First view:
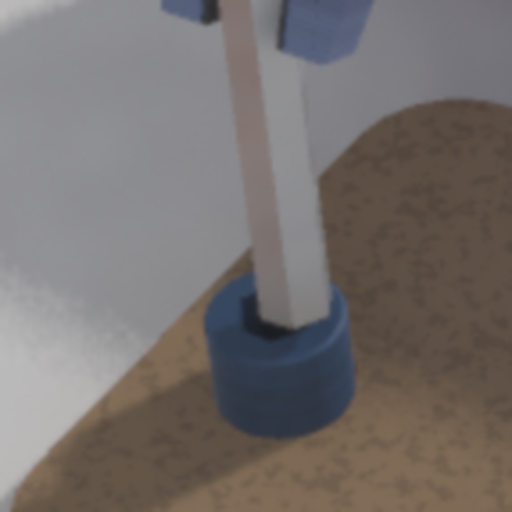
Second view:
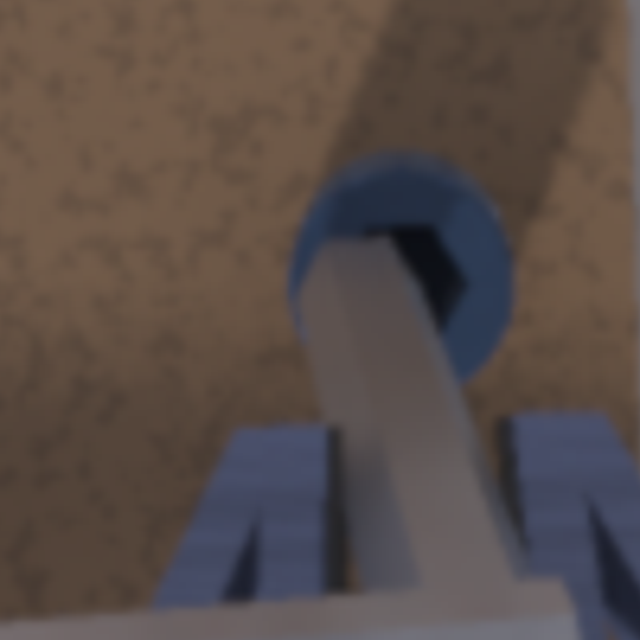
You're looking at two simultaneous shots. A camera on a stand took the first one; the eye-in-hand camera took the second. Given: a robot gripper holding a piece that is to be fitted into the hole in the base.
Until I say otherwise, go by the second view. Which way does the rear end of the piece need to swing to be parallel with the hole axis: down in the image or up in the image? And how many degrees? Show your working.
Leading end at [357, 291]
30 mm back along its center line: [412, 469]
If it were straight, that would be at [351, 397]
The difference has a component of 74.1 px down in the image
At about 21.96 px/mm, that's 74.1 / 21.96 = 3.4 mm
Its rear end leans asin(3.4 / 30) = 7° that way, so its leading end points up in the image
Answer: up, 7°
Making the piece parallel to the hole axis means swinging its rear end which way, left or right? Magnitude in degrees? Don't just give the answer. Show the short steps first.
Leading end at [357, 291]
30 mm back along its center line: [412, 469]
If it were straight, that would be at [351, 397]
The difference has a component of 61.6 px right
At about 21.25 px/mm, that's 61.6 / 21.25 = 2.9 mm
Its rear end leans asin(2.9 / 30) = 6° that way, so its leading end points left
Answer: left, 6°
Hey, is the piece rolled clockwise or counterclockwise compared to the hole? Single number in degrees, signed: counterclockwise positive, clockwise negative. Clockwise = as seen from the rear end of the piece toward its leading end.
+2
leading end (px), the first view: [296, 309]
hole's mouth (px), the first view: [274, 313]
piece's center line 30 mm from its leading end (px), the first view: [260, 28]
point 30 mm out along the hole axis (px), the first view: [240, 61]
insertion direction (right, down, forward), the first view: [0.13, 0.82, 0.56]
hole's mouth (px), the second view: [402, 285]
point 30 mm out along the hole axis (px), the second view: [406, 387]
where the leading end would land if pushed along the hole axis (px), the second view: [357, 287]
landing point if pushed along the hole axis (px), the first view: [298, 322]
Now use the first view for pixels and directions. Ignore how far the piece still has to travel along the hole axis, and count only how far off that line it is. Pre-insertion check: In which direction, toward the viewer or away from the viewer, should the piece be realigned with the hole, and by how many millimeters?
Away from the viewer, 1.6 mm
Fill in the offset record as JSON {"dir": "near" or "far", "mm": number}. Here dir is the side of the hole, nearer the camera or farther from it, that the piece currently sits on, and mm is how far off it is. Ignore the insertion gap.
{"dir": "near", "mm": 1.6}
